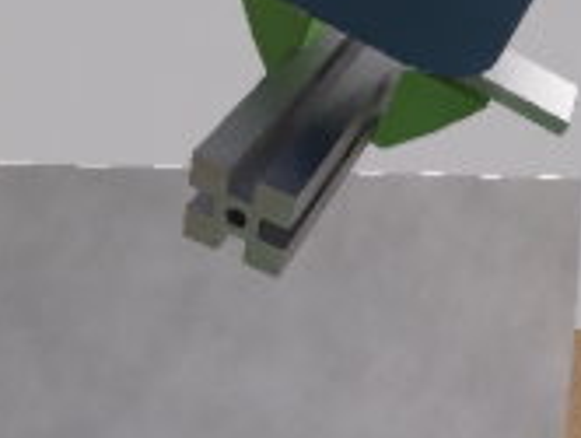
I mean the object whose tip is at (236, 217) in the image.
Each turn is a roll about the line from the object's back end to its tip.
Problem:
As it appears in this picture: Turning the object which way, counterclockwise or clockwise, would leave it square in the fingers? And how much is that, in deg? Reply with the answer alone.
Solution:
8.4° clockwise

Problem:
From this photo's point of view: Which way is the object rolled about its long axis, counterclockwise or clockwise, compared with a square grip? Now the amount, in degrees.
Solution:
8.4° counterclockwise

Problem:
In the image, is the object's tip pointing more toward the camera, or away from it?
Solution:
Toward

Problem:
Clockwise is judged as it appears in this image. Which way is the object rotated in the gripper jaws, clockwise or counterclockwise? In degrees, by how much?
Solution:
8.4° counterclockwise

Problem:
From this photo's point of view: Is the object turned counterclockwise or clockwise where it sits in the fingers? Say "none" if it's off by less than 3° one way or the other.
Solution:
Counterclockwise
